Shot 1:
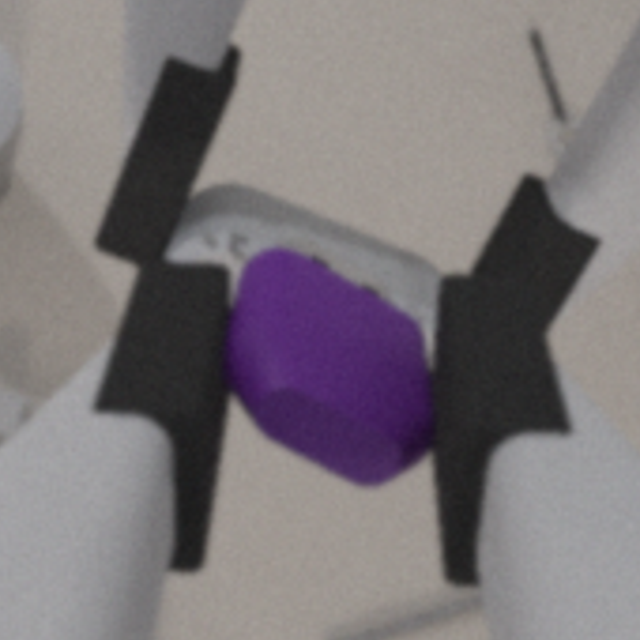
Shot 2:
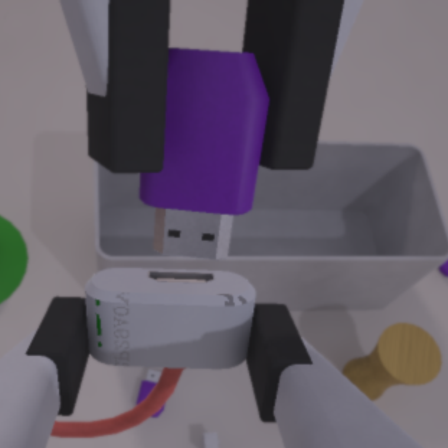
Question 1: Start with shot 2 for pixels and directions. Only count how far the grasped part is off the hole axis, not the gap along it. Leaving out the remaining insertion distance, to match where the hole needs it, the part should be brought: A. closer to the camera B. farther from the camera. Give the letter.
B
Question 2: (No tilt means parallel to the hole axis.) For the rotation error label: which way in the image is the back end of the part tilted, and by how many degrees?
Right, 2°
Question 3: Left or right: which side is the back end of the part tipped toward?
Right
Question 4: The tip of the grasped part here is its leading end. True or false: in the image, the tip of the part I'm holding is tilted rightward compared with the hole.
False
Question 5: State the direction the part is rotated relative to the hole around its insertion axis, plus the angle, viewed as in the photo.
clockwise, 7°
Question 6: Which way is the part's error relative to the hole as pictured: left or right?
Right
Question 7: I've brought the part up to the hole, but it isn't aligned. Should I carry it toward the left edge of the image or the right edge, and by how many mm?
The left edge, 1.6 mm
